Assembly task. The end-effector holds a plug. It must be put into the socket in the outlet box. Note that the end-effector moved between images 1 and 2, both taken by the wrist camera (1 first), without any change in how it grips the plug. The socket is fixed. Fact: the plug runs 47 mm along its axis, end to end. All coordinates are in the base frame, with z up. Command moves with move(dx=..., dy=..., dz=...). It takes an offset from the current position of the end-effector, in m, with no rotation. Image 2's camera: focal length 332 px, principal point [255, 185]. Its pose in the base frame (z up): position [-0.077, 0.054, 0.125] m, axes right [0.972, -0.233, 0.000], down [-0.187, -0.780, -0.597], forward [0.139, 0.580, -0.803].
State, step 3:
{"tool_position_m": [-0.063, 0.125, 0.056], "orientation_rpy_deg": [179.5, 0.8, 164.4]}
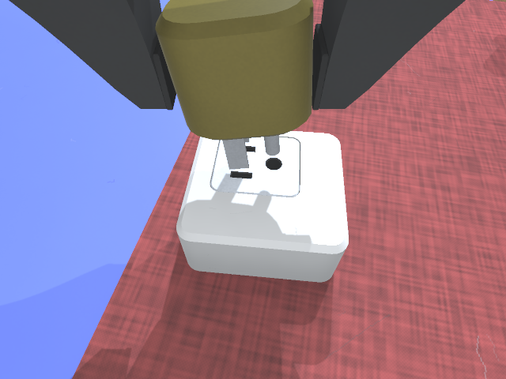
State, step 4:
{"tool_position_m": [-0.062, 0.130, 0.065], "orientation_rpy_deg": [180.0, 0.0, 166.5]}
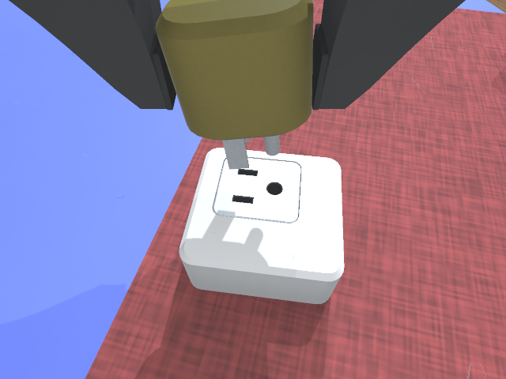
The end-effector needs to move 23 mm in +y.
move(dx=0.000, dy=0.023, dz=0.000)

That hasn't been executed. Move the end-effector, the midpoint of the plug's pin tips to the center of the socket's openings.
move(dx=0.001, dy=-0.001, dz=-0.018)
